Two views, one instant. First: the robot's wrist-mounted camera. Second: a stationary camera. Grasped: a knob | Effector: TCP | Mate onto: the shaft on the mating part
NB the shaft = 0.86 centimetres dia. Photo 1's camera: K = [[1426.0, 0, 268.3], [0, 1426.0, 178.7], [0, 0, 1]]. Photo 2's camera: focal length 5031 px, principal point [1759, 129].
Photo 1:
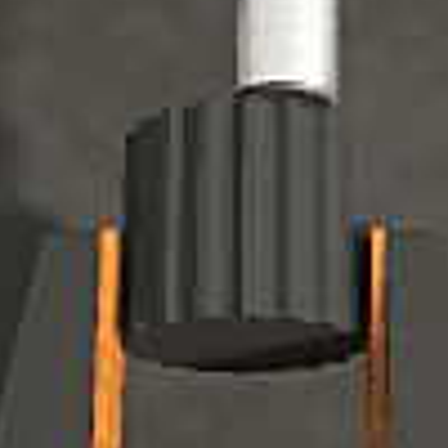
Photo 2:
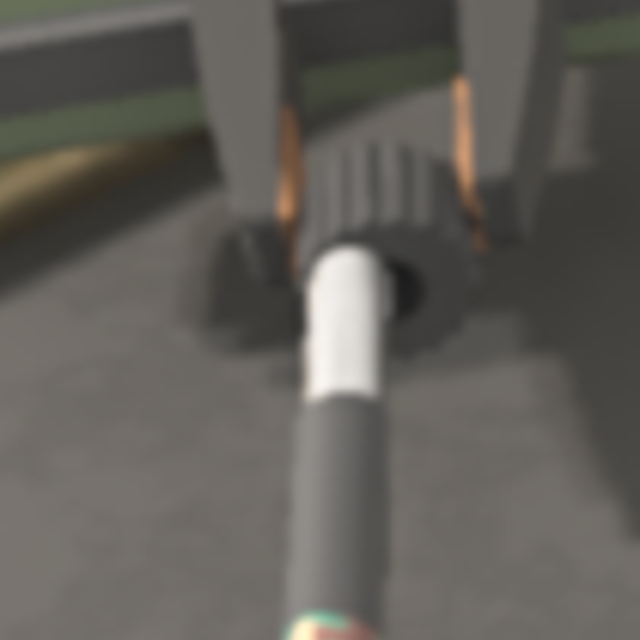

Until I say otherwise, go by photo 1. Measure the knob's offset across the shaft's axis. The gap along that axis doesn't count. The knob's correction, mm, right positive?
3.4 mm
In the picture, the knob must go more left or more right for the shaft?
More right
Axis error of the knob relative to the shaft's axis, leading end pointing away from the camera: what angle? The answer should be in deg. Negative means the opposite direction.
4
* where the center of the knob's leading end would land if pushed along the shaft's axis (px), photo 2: [387, 301]
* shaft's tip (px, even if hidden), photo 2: [351, 280]
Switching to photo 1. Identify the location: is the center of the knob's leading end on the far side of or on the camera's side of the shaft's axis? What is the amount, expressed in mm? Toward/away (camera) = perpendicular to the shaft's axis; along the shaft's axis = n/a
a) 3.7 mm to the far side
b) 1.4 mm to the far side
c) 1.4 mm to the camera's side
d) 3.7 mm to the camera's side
a
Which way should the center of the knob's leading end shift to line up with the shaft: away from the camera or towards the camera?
towards
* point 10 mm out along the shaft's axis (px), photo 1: [285, 221]
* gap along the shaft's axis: 2.4 mm
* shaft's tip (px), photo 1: [287, 104]
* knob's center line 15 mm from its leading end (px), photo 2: [386, 222]
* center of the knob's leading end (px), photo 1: [245, 144]
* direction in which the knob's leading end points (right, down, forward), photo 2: [0.24, 0.52, -0.82]
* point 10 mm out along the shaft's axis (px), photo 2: [353, 237]
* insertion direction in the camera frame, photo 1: [0.02, -0.96, 0.29]
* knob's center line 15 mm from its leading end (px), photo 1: [244, 316]
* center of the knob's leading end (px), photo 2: [388, 291]
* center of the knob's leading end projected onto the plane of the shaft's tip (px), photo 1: [246, 118]
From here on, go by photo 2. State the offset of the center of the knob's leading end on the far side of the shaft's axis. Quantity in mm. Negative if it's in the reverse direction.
2.8
